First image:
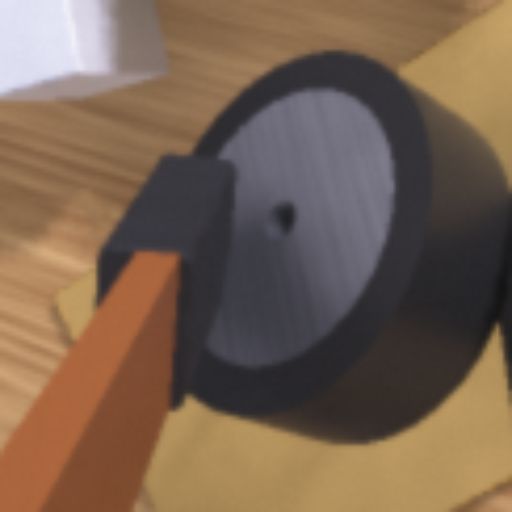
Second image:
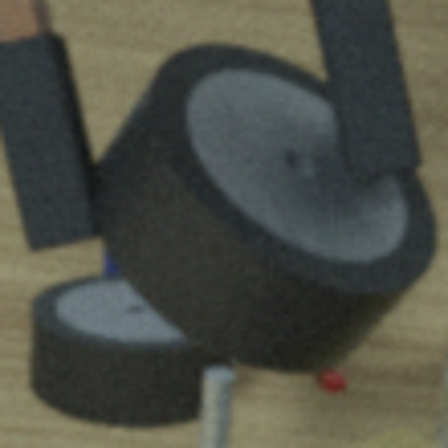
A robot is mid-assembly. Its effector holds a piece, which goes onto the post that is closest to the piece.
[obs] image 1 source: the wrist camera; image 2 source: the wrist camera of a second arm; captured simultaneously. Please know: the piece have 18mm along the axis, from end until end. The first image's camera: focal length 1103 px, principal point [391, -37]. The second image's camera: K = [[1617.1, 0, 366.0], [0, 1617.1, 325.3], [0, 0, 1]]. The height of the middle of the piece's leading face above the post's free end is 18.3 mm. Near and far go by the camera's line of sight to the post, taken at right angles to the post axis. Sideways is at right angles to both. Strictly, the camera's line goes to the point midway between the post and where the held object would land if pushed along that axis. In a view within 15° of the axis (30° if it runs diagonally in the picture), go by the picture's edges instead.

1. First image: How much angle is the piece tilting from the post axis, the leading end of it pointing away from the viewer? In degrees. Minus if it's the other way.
-10.1
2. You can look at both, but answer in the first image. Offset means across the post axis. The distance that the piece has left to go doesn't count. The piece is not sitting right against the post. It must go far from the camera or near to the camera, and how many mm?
Near to the camera, by 1.3 mm.
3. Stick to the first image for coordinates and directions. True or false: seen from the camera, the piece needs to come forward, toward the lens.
True
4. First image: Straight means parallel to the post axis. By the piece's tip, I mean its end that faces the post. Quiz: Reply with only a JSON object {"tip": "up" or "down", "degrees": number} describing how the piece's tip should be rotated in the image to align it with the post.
{"tip": "up", "degrees": 31.8}
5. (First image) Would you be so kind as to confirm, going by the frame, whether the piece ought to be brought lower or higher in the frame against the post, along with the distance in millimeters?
Higher, 0.9 mm
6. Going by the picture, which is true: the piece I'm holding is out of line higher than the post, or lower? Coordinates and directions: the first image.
lower
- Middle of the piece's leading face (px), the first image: [373, 263]
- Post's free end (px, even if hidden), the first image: [415, 233]
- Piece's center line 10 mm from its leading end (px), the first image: [324, 240]
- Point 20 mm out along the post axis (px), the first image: [374, 254]
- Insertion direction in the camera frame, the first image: [0.29, 0.10, 0.95]
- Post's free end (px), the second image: [220, 374]
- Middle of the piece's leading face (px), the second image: [233, 250]
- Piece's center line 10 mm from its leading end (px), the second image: [269, 203]
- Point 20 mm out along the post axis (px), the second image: [230, 242]
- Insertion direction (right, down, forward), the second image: [-0.10, 0.92, 0.37]
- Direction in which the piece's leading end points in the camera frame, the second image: [-0.54, 0.62, 0.57]
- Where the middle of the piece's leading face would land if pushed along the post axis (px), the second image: [223, 370]
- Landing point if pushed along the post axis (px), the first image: [411, 243]
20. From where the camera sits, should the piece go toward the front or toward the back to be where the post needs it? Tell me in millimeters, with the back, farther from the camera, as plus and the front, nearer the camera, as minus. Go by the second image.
-1.5 mm
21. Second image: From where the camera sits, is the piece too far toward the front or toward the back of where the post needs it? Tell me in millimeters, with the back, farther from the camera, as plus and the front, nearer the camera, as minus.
+1.5 mm
